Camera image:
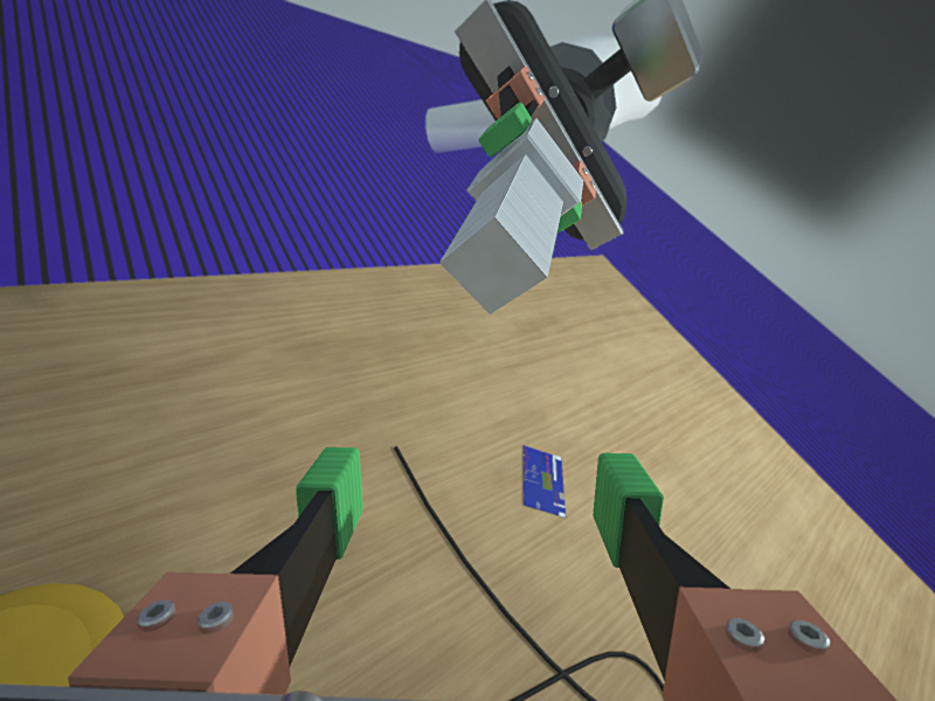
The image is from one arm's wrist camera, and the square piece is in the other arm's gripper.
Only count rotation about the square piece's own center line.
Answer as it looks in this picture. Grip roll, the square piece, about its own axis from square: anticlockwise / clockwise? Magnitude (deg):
Anticlockwise, 6.0 degrees
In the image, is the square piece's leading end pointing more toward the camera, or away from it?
Toward
